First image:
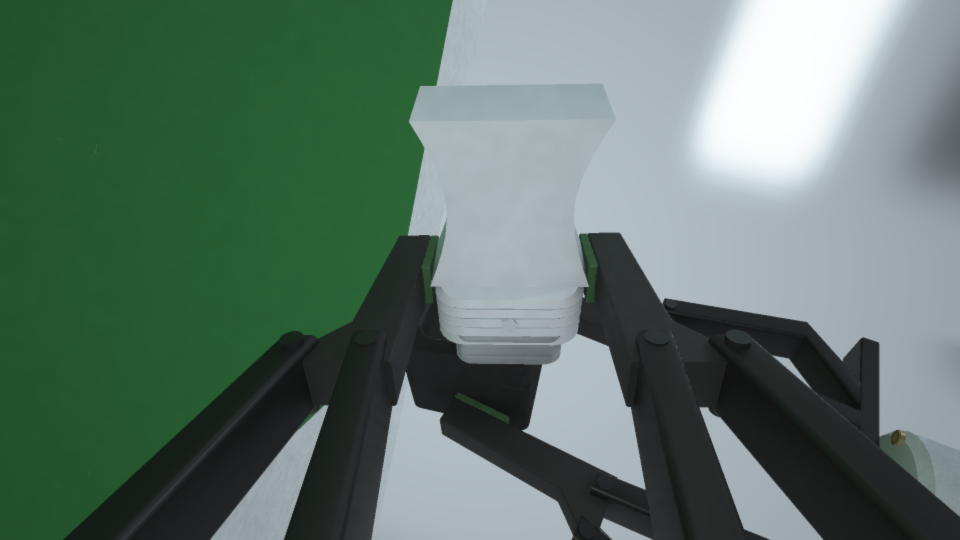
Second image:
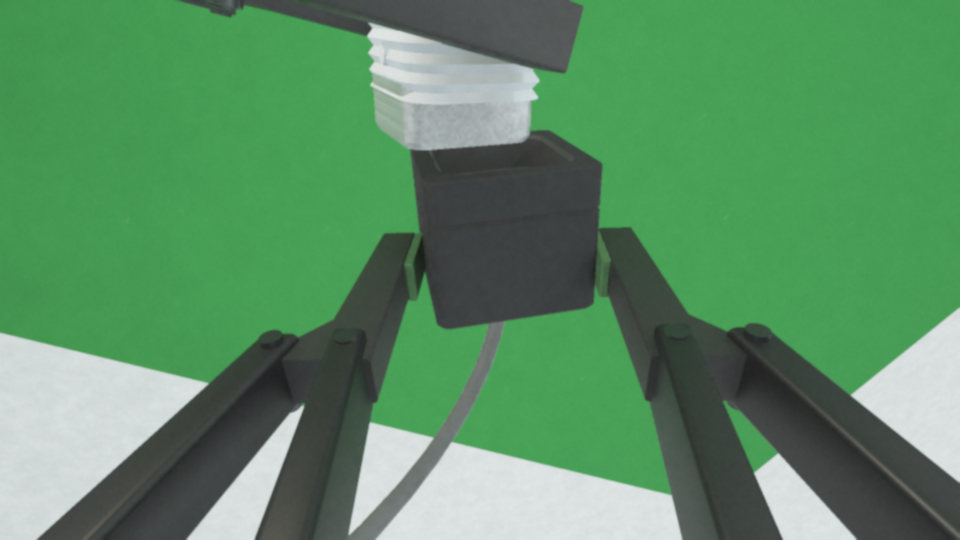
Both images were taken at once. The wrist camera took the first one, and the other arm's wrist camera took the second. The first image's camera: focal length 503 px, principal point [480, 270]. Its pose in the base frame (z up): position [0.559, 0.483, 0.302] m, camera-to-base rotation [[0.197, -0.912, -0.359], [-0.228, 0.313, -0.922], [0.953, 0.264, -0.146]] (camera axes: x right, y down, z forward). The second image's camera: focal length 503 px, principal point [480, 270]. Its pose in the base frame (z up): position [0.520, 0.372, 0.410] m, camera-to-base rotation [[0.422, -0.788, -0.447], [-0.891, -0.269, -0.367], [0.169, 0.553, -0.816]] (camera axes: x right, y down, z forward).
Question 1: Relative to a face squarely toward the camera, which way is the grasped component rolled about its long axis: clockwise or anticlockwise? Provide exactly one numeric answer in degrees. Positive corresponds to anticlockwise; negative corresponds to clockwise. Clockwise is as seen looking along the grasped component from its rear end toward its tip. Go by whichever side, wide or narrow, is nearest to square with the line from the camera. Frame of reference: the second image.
22
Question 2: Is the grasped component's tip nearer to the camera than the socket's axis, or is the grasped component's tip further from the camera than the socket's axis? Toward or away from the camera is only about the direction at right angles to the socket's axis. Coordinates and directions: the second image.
Nearer
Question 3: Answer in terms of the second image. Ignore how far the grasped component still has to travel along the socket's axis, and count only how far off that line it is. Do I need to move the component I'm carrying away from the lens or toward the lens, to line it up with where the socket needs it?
I need to move it away from the lens.
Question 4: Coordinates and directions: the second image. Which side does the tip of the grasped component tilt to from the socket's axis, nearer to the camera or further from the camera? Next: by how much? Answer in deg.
1 degree nearer
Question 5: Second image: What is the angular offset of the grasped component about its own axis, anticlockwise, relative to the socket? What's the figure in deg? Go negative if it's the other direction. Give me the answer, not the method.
13
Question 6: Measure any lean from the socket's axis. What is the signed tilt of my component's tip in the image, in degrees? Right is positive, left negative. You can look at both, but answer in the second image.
-4°
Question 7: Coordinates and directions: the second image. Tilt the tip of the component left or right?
Right
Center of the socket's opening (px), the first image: [478, 304]
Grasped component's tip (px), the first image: [508, 327]
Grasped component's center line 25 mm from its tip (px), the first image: [508, 265]
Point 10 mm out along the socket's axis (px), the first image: [477, 284]
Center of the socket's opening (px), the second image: [496, 152]
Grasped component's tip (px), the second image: [449, 133]
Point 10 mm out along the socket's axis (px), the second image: [495, 114]
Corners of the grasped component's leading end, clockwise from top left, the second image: [376, 126], [479, 120], [531, 141], [410, 151]
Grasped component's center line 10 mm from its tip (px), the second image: [449, 89]
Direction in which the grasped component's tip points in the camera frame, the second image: [-0.02, 0.89, 0.45]
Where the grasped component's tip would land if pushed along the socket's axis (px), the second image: [452, 170]
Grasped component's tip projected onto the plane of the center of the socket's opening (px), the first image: [508, 344]
